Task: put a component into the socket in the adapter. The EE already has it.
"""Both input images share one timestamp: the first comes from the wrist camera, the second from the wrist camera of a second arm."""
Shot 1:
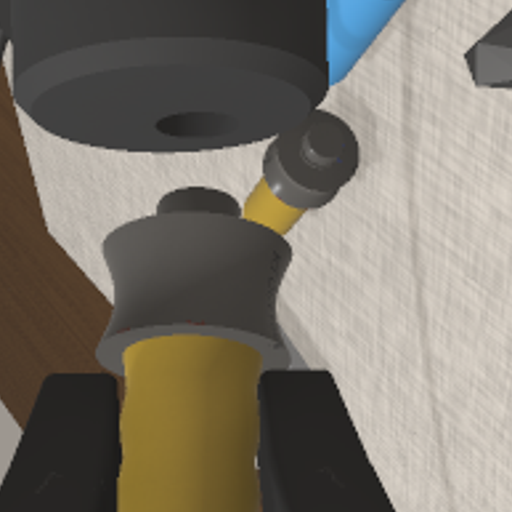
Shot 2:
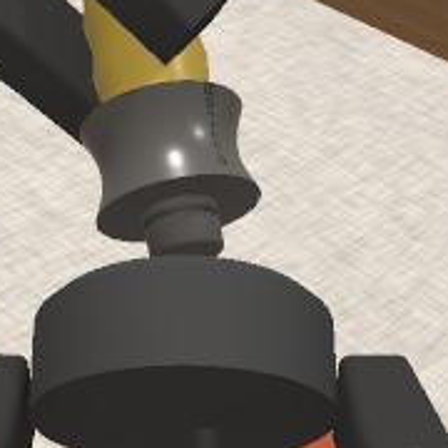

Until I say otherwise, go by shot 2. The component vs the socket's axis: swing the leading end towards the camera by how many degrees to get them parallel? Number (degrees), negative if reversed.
9
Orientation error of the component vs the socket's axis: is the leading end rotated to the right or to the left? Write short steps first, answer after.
Leading end at (187, 254)
30 mm back along its center line: (152, 76)
If it were straight, that would be at (187, 89)
The difference has a component of 35.0 px to the left
At about 6.28 px/mm, that's 35.0 / 6.28 = 5.6 mm
Its rear end leans asin(5.6 / 30) = 11° that way, so its leading end points to the right
So: right
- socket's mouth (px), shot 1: (197, 125)
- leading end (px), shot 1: (198, 205)
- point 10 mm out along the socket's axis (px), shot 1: (199, 196)
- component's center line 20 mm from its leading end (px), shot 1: (193, 344)
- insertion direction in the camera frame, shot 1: [-0.02, -1.00, 0.05]
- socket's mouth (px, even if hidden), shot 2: (206, 331)
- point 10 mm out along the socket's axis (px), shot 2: (206, 271)
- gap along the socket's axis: 12.0 mm
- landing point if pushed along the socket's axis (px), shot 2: (187, 327)
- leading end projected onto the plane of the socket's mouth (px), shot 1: (197, 118)
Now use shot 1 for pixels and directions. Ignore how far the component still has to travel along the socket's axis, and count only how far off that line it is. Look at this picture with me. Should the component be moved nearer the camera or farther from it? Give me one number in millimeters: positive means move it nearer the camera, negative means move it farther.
-3.1 mm
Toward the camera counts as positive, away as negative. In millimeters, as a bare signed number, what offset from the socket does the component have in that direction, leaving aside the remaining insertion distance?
3.1
